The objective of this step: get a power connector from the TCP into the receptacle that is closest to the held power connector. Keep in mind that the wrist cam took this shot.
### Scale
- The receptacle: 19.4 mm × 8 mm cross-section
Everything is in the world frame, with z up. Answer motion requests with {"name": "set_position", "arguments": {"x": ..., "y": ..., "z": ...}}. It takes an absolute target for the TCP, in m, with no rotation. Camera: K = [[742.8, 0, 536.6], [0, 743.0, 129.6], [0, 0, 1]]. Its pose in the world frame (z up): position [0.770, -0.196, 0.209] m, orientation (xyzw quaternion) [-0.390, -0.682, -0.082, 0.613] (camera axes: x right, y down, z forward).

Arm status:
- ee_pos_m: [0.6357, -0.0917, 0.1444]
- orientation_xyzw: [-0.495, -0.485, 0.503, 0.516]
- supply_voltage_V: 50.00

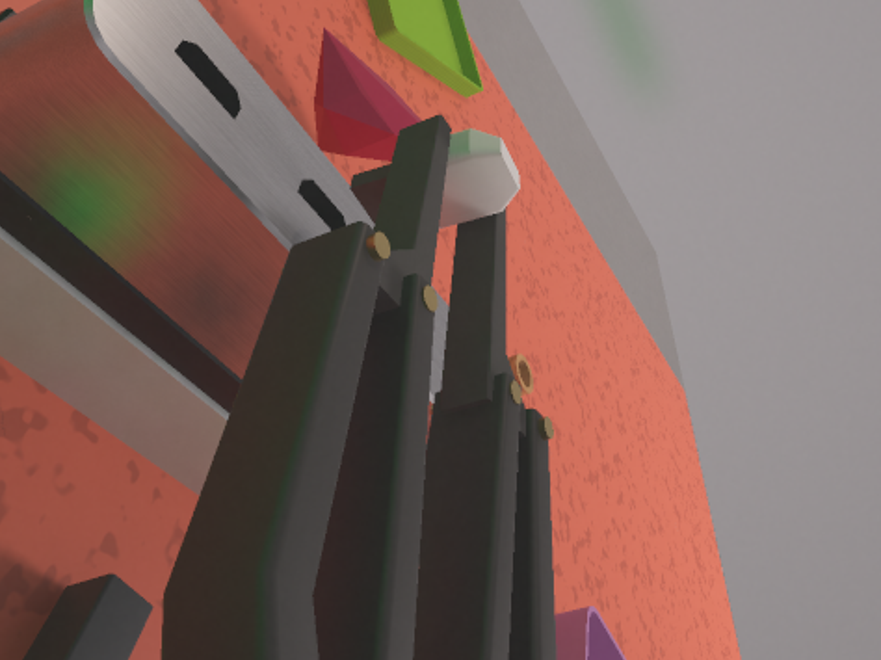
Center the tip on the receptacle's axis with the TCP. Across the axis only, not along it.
{"name": "set_position", "arguments": {"x": 0.6331, "y": -0.0940, "z": 0.1444}}
